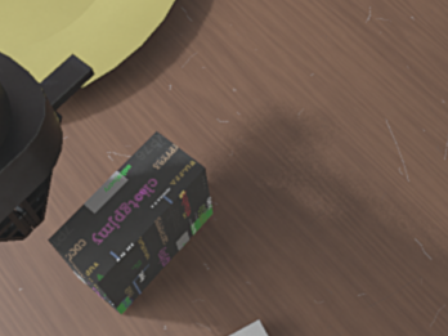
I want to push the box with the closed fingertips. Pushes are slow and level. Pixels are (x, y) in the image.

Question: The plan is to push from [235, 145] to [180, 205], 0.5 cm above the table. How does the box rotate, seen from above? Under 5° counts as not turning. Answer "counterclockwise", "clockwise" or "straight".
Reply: straight
